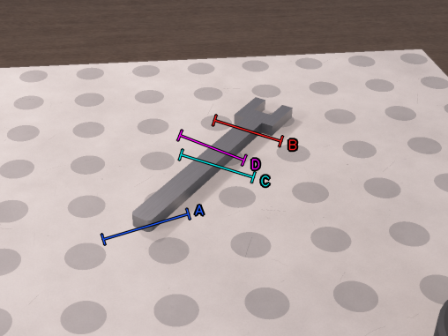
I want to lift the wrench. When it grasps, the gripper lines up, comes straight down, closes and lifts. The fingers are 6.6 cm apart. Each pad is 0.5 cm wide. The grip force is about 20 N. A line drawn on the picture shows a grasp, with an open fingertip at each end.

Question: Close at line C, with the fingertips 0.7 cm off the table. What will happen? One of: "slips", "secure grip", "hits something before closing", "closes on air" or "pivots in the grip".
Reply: secure grip
